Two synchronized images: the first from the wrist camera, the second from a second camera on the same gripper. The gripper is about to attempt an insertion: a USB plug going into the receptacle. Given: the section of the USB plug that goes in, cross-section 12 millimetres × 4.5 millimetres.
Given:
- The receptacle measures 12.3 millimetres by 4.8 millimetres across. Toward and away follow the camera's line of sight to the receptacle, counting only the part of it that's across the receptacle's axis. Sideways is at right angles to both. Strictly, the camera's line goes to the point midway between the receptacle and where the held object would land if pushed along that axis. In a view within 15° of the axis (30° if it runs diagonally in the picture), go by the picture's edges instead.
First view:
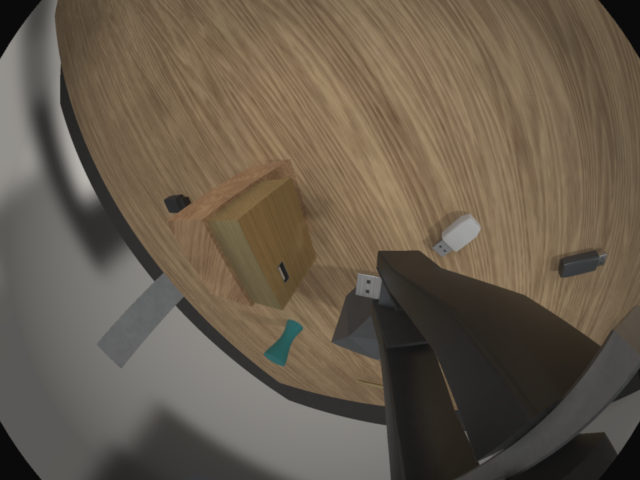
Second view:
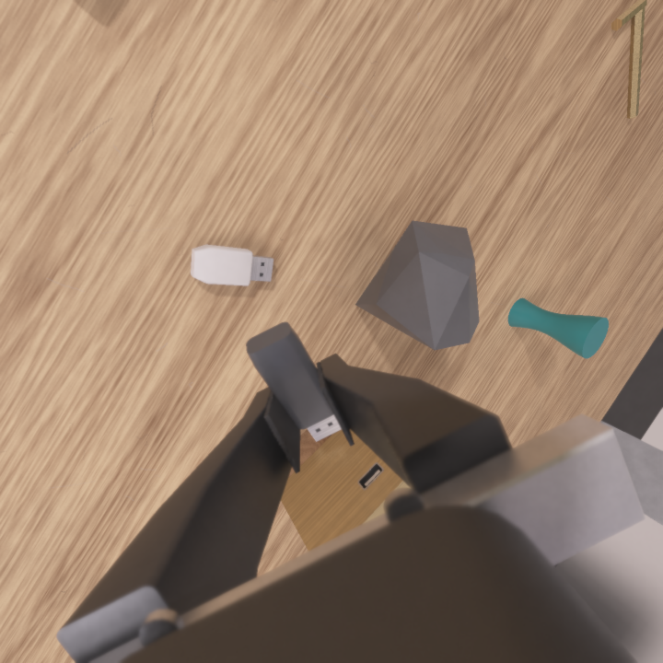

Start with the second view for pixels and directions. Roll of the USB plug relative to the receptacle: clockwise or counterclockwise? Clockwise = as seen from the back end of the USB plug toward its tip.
Clockwise

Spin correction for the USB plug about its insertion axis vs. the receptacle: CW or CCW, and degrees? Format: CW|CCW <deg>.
CCW 17

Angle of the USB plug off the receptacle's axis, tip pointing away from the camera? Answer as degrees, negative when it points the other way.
0

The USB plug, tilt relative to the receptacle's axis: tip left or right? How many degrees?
7° left

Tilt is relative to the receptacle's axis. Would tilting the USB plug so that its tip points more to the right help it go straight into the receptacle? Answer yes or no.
yes
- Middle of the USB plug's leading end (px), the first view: (357, 282)
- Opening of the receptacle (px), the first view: (283, 272)
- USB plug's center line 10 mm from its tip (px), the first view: (377, 286)
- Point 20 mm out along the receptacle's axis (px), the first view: (314, 276)
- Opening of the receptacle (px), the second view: (370, 476)
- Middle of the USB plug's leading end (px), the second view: (328, 431)
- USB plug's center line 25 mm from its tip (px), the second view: (302, 391)
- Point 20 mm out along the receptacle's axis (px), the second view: (352, 457)
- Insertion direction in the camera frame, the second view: [0.46, 0.66, 0.59]
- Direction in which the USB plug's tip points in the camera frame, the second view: [0.37, 0.74, 0.56]
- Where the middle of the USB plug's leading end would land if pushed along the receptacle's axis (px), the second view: (370, 476)
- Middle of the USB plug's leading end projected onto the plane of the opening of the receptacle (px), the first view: (283, 272)
